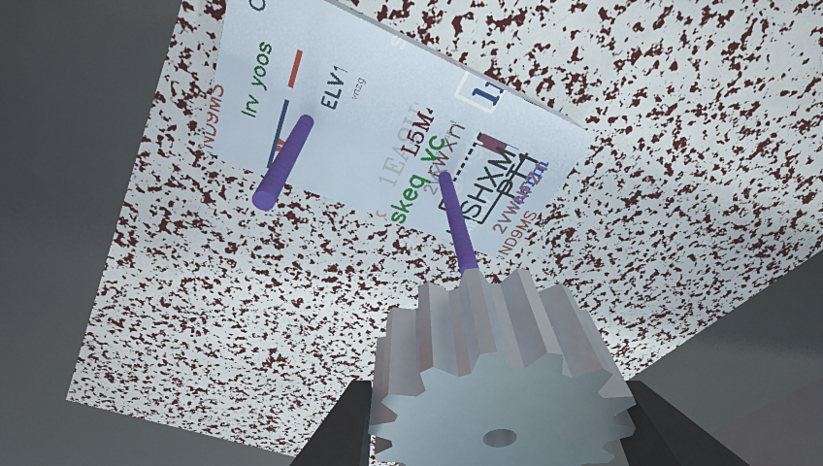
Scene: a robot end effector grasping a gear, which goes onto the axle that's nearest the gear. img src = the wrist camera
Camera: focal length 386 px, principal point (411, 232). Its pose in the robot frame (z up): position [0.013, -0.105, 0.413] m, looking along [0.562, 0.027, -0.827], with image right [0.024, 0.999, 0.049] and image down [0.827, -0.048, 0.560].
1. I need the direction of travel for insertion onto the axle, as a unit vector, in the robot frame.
[0.00, 0.00, -1.00]
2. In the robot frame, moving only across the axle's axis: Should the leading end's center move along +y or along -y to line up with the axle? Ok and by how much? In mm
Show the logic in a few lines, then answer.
Move right ≈ 2.1 mm, along [-0.25, 0.97, 0.00]
Move farther from the camera ≈ 4.8 mm, along [0.97, 0.25, 0.00]
y: 2.1 × 0.97 + 4.8 × 0.25 = 3.2 mm
Answer: 3.2 mm +y
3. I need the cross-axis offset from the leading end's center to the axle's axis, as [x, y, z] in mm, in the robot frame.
[4.1, 3.2, 0.0]
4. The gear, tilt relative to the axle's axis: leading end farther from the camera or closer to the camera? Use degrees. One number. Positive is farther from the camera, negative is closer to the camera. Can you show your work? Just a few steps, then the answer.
If it were straight, the gear would be seen about 52° from end-on
It's seen about 51° from end-on
Its tail end leans 52 - 51 = 1° closer to the camera, so its leading end points farther from the camera
Answer: 1
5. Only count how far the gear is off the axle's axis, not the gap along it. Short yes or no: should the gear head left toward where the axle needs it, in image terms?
No
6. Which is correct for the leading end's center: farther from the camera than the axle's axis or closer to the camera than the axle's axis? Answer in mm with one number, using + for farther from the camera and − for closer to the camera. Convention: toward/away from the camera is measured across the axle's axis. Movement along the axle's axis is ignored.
-4.8
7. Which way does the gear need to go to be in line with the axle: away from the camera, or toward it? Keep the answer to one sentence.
It needs to go away from the camera.
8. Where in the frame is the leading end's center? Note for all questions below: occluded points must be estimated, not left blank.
(482, 350)
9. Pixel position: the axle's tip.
(469, 270)
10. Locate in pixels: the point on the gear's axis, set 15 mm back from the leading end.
(493, 405)
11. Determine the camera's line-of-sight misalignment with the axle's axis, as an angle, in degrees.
41
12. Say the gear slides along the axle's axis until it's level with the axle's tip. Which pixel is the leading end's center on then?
(460, 261)
